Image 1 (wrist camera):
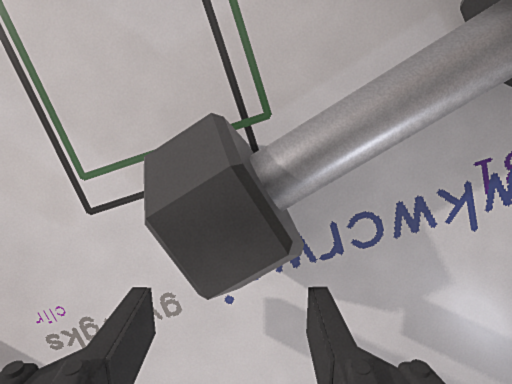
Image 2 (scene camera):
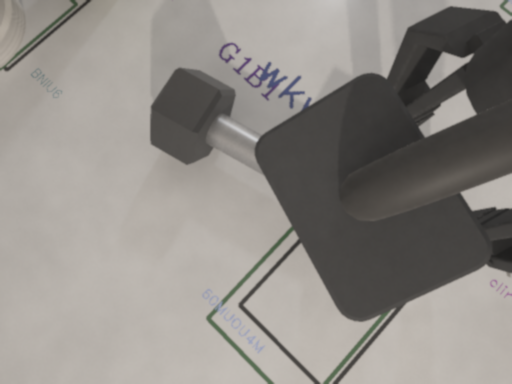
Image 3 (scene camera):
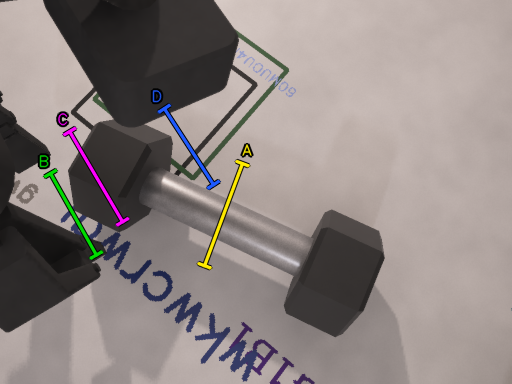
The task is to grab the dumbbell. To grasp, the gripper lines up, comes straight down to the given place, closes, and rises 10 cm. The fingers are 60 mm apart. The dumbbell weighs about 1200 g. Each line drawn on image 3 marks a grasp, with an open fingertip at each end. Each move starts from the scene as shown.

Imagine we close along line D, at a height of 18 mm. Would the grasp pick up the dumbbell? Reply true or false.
false

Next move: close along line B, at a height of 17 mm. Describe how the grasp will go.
It slips out as the fingers close.
